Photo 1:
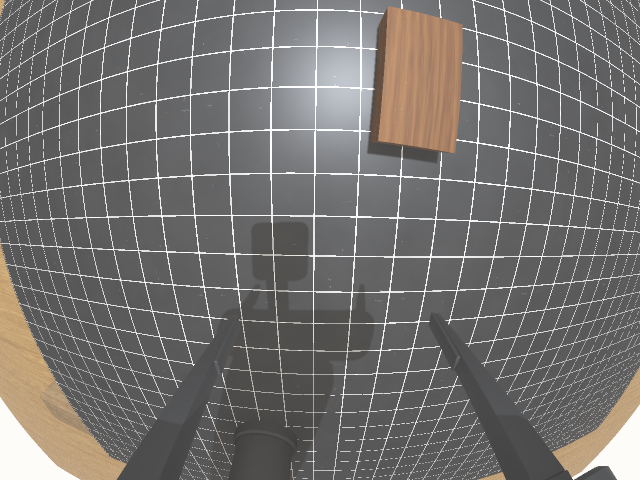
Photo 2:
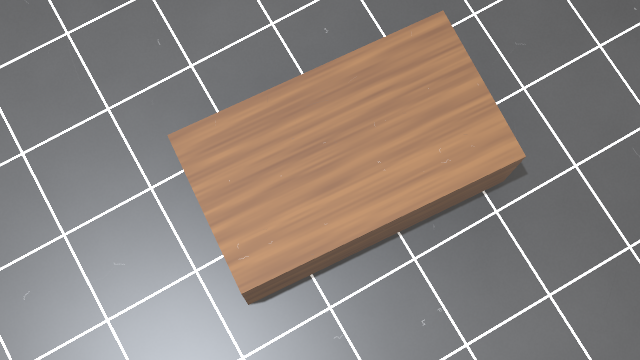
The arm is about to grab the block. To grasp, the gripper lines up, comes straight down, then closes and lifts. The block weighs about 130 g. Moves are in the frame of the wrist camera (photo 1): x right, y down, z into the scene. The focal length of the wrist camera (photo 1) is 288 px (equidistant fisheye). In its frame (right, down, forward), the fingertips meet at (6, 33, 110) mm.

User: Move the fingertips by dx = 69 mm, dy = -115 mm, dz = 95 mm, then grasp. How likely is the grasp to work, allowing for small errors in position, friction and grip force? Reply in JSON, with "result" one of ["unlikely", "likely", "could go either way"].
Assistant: {"result": "likely"}
